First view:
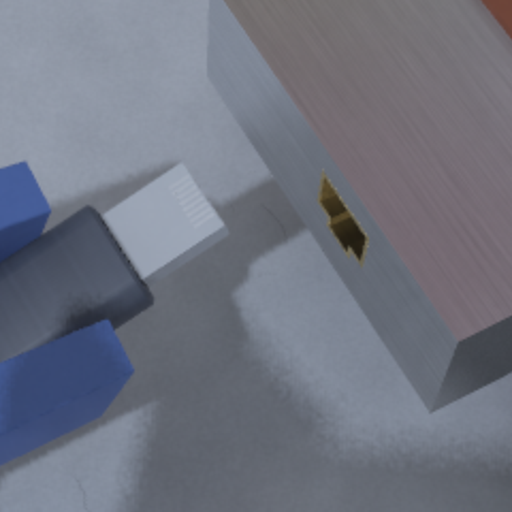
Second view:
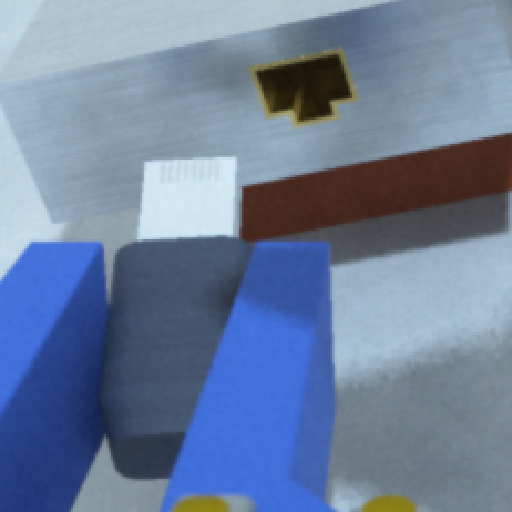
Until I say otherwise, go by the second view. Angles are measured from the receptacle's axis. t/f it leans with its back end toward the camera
false
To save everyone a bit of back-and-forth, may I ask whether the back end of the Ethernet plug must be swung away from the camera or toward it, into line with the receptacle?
Toward
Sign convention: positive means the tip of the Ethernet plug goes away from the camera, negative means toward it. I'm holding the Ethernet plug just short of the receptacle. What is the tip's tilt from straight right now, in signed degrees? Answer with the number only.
-14
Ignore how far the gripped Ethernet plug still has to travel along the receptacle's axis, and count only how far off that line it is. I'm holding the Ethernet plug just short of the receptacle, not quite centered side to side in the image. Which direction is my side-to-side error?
Leftward.
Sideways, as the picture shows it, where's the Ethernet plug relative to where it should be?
Too far left
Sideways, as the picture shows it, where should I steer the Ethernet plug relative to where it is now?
Further right
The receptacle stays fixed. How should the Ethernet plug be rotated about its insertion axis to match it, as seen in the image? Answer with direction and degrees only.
counterclockwise 13 degrees
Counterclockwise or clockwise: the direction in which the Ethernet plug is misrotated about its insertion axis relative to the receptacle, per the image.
clockwise
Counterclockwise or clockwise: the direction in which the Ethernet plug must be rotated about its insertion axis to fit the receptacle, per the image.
counterclockwise
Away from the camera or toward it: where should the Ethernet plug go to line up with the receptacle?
Toward it
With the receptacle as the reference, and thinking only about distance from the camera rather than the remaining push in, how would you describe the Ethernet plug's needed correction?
Closer to the camera
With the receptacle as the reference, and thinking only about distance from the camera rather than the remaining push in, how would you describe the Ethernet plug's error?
Further from the camera than the target
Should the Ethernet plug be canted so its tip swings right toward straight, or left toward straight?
Right
